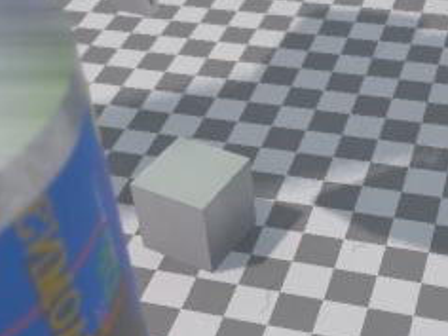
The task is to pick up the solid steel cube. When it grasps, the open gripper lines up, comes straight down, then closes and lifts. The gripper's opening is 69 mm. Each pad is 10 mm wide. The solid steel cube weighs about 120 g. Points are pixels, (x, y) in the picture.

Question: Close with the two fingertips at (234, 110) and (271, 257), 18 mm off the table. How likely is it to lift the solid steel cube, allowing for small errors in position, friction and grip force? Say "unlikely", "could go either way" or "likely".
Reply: unlikely
